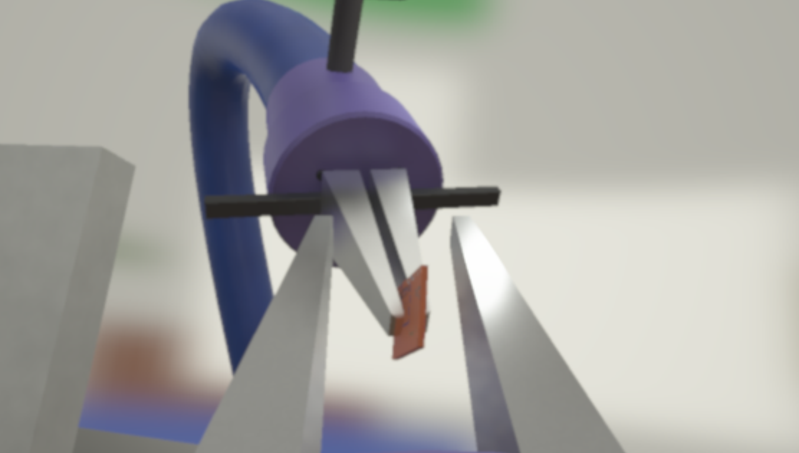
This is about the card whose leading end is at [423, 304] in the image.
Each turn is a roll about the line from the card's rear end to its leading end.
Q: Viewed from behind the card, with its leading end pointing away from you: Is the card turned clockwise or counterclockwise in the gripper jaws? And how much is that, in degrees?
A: 11.8° counterclockwise

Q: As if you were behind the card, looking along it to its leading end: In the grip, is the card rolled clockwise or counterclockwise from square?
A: counterclockwise

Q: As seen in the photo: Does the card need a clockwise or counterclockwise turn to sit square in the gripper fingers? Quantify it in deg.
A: 11.8° counterclockwise

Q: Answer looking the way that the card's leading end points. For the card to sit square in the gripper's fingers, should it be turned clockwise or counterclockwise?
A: clockwise
